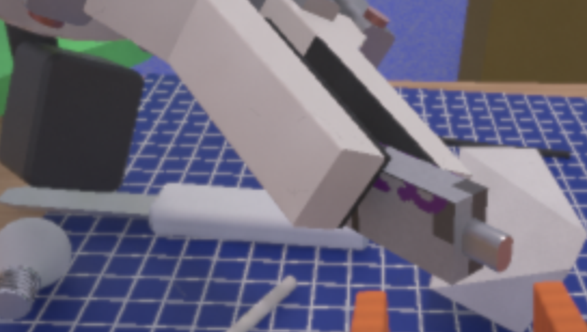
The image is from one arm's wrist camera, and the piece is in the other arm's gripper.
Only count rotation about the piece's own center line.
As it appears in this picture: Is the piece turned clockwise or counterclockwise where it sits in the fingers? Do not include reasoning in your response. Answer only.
Counterclockwise
